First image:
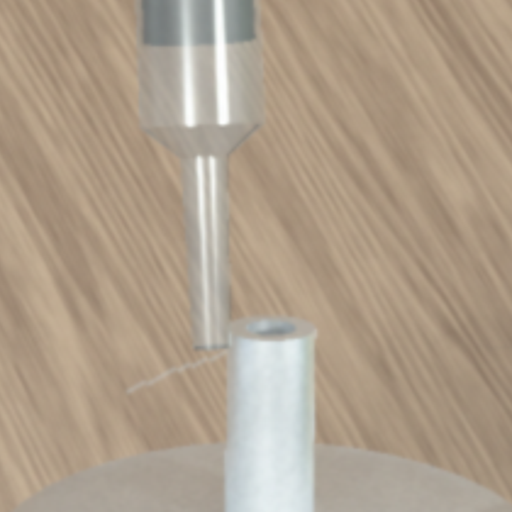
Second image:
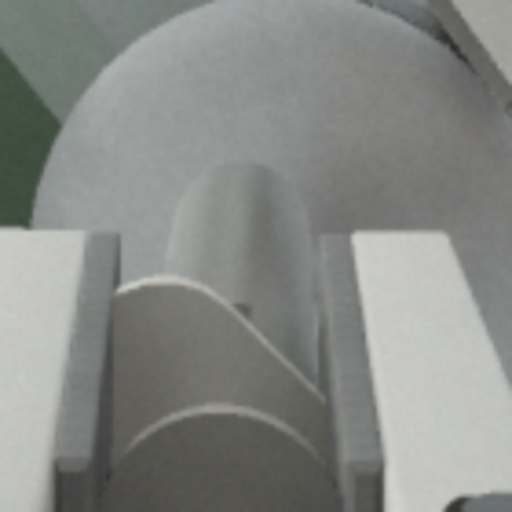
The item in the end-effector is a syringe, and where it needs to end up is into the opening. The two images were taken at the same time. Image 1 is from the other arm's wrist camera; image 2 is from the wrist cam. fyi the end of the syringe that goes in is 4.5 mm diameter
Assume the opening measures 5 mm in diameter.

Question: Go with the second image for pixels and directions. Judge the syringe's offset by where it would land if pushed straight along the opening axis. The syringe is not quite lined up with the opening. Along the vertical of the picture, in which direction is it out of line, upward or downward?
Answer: Upward
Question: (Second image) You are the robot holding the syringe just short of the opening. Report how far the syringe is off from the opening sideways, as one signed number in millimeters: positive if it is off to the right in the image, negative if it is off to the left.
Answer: -1 mm
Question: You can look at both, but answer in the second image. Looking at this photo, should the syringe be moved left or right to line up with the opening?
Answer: It should be moved right.
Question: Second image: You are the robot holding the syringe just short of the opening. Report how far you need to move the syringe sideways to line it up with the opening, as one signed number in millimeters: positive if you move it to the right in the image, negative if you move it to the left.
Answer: +1 mm
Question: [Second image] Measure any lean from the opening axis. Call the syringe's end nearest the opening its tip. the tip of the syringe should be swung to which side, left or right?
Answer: right
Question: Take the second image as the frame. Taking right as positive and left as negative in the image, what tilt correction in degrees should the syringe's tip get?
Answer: 9°
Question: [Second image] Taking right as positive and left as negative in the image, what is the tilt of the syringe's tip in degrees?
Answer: -9°
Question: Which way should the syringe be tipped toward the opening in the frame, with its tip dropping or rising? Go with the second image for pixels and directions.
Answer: dropping
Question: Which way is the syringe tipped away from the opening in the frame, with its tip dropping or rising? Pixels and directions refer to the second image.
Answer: rising
